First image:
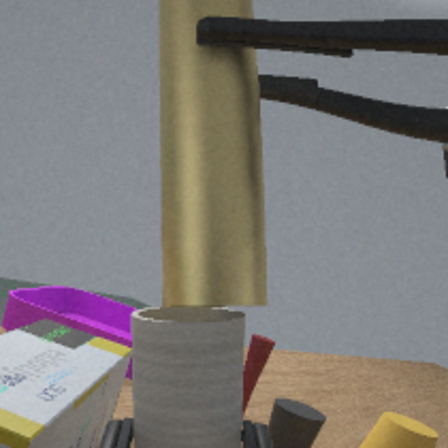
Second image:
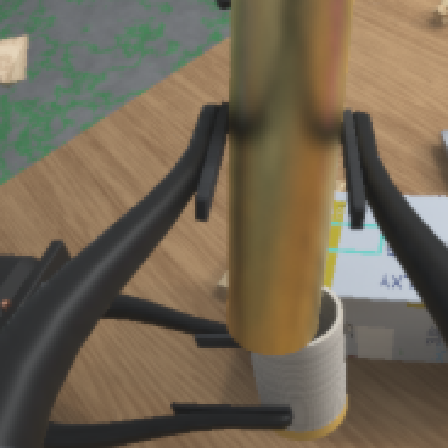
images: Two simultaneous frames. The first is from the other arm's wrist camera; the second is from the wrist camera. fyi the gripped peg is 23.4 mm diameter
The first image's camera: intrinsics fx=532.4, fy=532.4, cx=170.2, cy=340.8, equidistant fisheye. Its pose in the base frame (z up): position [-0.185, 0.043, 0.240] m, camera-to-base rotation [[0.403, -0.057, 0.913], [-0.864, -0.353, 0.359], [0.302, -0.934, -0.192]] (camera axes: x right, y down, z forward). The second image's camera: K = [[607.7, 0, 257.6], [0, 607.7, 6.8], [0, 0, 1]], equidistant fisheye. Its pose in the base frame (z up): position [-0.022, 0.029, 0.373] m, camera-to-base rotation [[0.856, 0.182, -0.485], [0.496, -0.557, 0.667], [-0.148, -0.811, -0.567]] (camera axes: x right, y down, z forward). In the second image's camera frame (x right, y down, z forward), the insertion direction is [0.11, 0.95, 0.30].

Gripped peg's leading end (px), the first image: (214, 306)
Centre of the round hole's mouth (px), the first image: (188, 313)
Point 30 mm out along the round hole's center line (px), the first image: (189, 183)
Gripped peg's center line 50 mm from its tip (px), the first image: (209, 94)
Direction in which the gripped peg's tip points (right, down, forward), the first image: [0.02, 1.00, 0.06]
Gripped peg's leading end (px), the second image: (272, 322)
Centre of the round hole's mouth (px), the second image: (293, 312)
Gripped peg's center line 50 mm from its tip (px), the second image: (283, 162)
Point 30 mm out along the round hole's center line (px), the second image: (282, 227)
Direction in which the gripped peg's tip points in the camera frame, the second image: [-0.03, 0.95, 0.30]
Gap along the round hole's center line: 2.3 mm
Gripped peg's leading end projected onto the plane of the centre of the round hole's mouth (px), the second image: (273, 328)
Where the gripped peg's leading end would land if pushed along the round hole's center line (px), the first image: (214, 316)
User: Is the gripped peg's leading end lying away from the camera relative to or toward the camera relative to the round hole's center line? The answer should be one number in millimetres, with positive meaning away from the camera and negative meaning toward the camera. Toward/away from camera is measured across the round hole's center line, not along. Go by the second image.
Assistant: -4.7
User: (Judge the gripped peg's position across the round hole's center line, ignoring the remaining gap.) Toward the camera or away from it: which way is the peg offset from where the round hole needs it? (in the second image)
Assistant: Toward
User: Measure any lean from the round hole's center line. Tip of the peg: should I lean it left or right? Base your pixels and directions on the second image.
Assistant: Right.
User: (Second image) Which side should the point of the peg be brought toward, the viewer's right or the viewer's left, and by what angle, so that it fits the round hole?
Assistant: The viewer's right, 8°
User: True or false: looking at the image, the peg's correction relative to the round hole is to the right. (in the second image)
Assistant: True
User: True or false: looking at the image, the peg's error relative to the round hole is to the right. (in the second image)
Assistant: False
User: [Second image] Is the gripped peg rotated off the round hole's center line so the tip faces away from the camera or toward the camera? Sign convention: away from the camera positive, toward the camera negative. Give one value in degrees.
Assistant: 1
